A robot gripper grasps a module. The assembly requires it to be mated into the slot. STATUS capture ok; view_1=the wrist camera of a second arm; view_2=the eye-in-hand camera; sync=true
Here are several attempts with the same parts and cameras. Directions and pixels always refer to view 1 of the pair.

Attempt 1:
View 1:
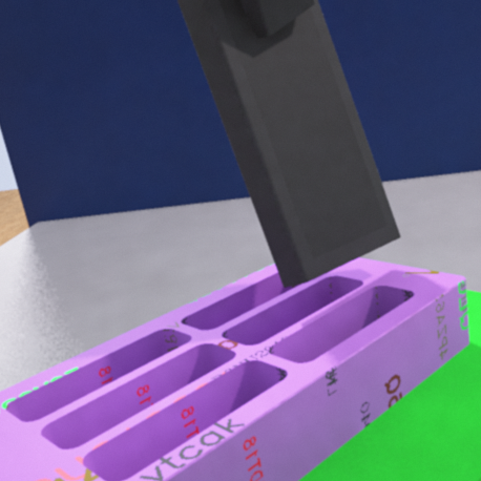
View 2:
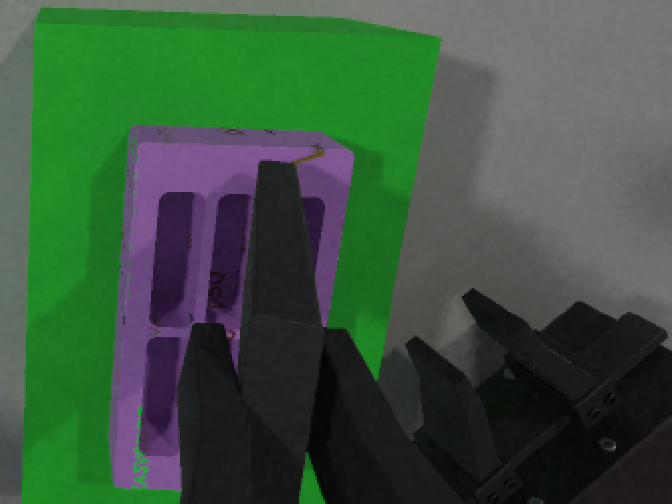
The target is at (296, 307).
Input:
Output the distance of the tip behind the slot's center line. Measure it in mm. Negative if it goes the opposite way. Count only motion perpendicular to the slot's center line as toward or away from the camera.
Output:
7
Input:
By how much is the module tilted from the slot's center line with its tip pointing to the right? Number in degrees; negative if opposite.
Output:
12
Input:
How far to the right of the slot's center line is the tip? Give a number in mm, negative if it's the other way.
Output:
16
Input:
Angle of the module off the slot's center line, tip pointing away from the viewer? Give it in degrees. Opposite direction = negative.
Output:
-14
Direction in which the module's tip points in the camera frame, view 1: [0.34, 0.94, 0.08]
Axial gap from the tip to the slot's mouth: 9 mm

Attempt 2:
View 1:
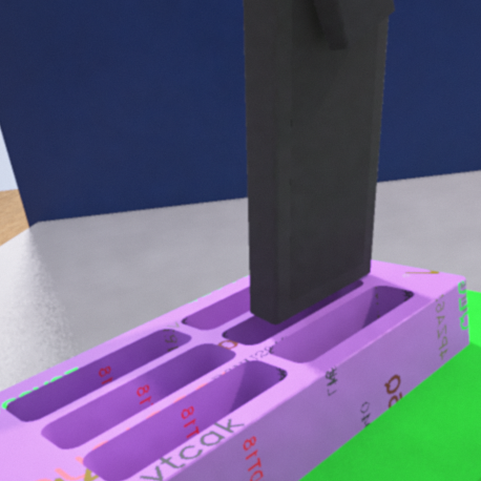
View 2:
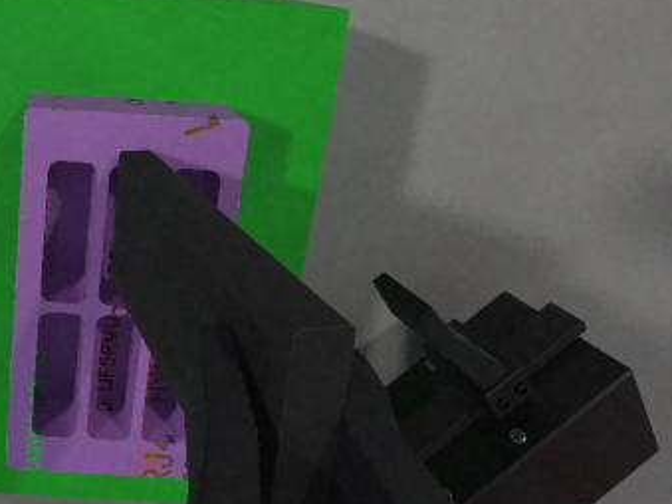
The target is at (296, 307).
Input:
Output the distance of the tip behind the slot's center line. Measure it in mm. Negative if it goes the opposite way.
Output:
5
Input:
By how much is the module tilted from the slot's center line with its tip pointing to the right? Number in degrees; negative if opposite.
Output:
-8
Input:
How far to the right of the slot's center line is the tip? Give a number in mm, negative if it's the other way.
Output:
6
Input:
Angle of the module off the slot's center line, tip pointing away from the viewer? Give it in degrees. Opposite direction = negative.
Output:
7
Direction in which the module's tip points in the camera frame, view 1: [-0.03, 0.90, 0.44]
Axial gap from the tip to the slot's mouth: 2 mm

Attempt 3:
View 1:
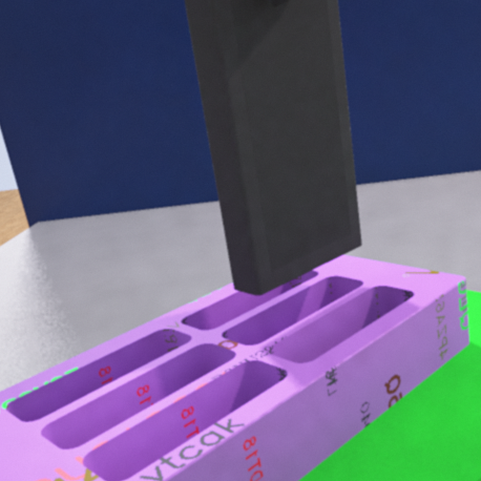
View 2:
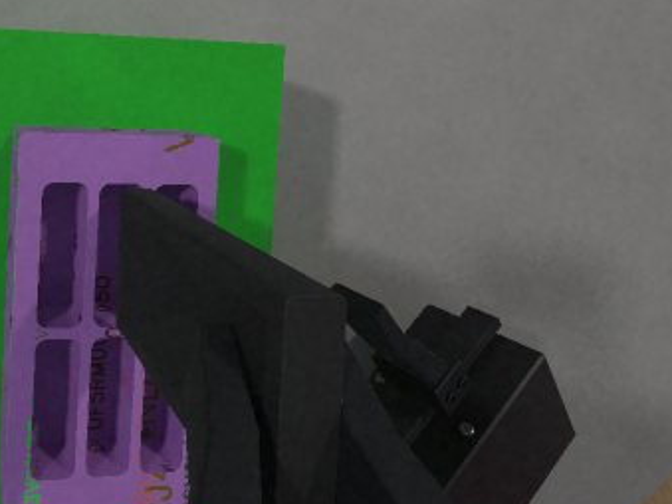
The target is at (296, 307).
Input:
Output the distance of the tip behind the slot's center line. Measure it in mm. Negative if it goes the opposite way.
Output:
1
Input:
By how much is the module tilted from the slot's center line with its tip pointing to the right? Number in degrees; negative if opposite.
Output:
-1
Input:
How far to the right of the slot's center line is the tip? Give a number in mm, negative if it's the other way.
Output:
3
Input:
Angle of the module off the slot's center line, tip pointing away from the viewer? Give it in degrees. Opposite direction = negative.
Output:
0
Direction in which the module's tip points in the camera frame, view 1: [0.12, 0.94, 0.33]
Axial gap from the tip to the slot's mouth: 12 mm

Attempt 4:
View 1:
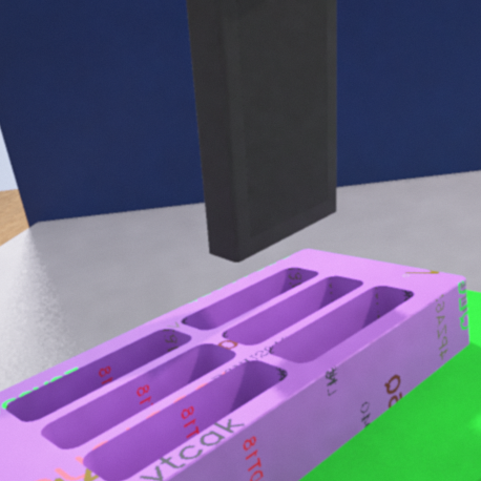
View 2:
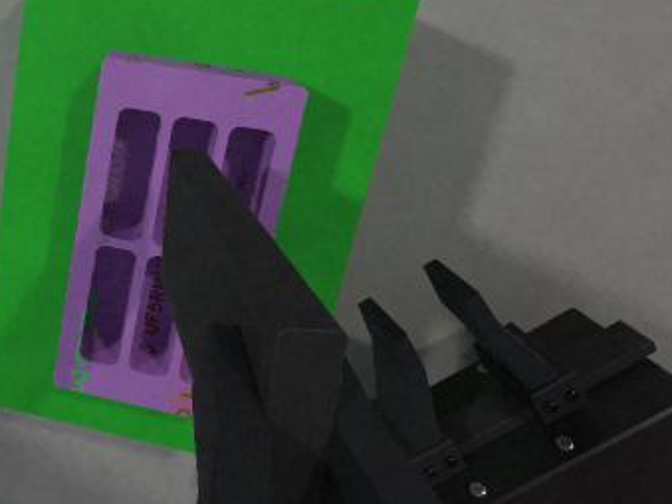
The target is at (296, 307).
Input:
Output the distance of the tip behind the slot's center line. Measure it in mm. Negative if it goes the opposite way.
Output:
0
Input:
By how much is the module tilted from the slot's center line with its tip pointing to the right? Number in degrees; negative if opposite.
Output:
-6
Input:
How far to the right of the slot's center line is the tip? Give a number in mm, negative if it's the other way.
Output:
-2
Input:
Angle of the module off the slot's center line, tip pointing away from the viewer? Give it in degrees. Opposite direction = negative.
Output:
7
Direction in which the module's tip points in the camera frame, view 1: [0.01, 0.90, 0.43]
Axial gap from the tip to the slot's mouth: 23 mm

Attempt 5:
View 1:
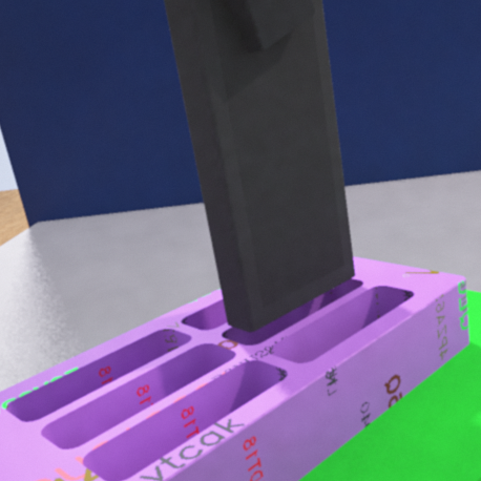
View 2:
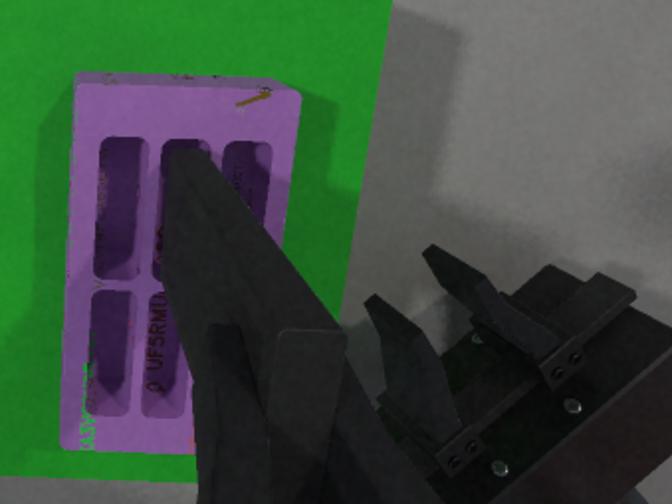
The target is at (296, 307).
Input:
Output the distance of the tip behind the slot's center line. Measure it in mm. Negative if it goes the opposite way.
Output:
0
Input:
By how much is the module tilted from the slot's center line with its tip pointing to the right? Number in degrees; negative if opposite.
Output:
0
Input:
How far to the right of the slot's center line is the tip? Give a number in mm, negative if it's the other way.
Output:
0
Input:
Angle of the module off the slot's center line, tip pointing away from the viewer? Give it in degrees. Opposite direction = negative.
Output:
0
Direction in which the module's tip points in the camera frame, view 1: [0.13, 0.93, 0.33]
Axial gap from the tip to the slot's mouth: 3 mm

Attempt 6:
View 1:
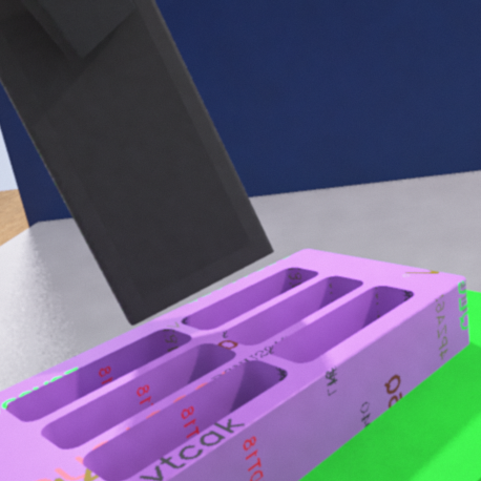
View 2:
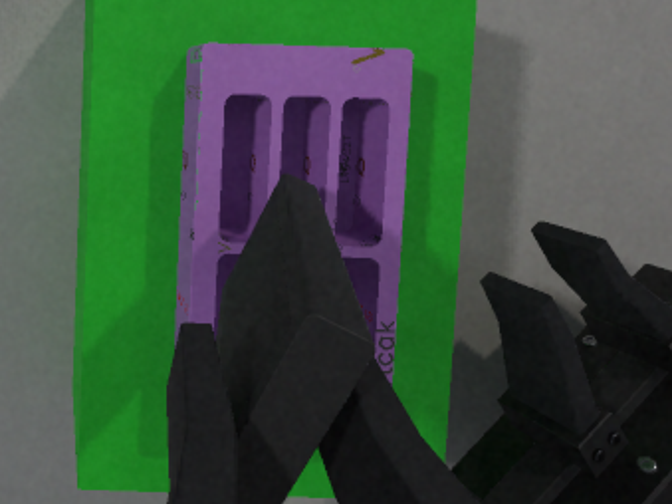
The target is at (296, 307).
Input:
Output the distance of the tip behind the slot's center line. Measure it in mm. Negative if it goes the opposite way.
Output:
-1
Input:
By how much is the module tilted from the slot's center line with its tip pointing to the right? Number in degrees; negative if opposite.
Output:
15
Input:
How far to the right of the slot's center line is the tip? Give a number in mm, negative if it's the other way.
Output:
-24
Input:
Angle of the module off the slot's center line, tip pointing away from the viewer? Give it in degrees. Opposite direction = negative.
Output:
-11
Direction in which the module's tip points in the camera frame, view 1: [0.42, 0.89, 0.18]
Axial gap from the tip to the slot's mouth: 11 mm
